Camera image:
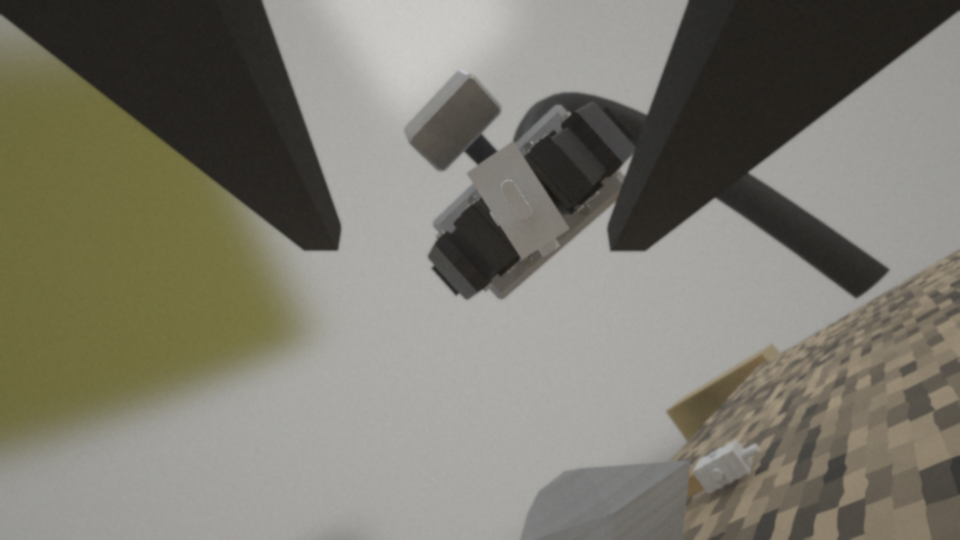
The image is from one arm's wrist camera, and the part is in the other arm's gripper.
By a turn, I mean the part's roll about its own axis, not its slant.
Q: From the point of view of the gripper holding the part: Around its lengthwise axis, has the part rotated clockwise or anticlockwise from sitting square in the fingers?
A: Anticlockwise
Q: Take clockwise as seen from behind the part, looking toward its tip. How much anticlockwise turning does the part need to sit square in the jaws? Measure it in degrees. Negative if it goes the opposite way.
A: -9
